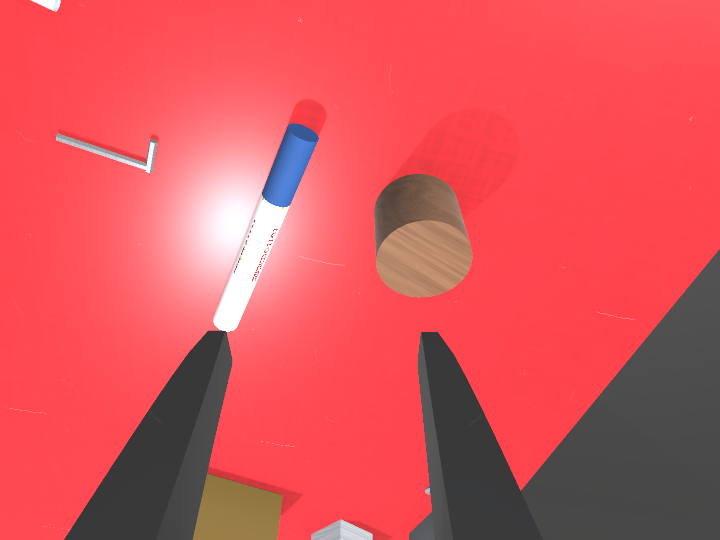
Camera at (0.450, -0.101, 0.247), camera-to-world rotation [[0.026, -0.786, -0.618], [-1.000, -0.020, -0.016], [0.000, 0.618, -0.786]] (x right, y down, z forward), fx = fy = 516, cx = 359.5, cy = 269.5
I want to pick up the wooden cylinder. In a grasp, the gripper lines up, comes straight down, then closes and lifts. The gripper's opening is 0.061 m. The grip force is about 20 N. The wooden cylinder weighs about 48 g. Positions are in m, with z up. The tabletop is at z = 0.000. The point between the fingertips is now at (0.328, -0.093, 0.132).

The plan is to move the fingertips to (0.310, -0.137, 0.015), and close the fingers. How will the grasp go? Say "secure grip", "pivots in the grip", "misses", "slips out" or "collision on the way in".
secure grip

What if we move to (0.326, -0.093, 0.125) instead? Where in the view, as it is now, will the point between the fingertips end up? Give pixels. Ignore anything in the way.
(325, 336)

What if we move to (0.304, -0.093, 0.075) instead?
(331, 289)

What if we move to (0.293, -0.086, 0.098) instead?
(314, 343)

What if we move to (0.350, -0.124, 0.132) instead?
(426, 296)
